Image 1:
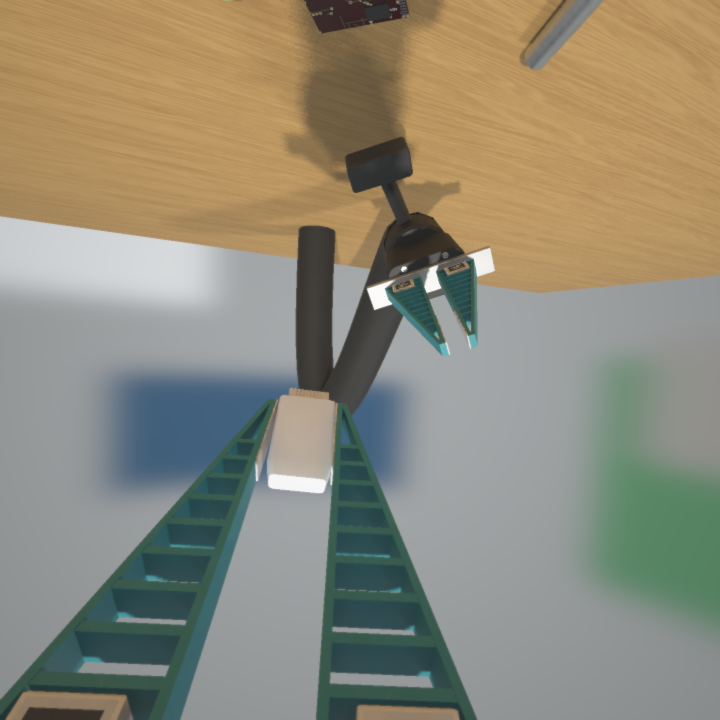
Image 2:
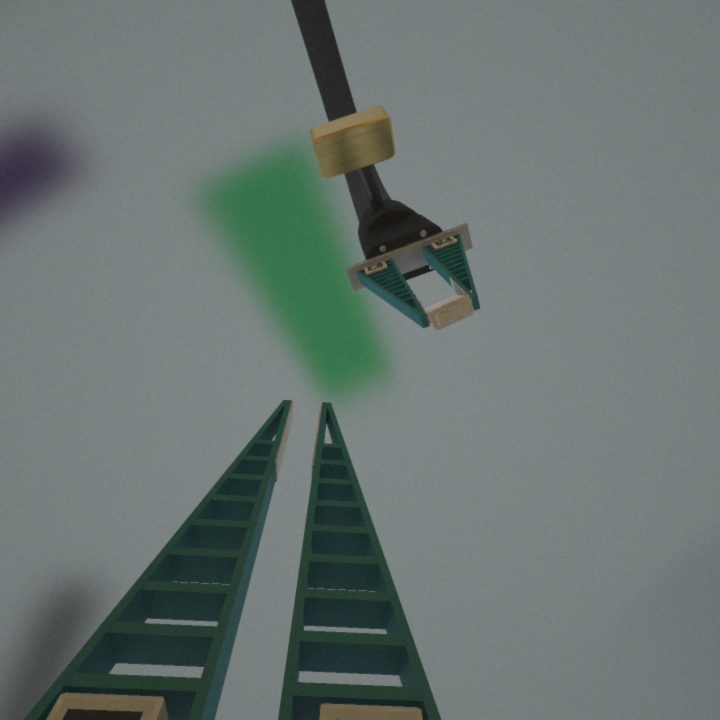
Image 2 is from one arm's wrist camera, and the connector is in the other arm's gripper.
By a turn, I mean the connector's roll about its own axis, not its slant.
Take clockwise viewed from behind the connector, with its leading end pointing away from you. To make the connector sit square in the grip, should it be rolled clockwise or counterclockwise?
counterclockwise

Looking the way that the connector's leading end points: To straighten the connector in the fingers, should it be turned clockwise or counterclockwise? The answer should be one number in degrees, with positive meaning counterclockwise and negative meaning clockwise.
+6

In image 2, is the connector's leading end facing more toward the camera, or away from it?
toward

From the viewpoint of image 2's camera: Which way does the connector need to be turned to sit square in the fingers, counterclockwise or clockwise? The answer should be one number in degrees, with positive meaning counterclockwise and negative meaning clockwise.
-6

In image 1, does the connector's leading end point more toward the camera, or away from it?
away
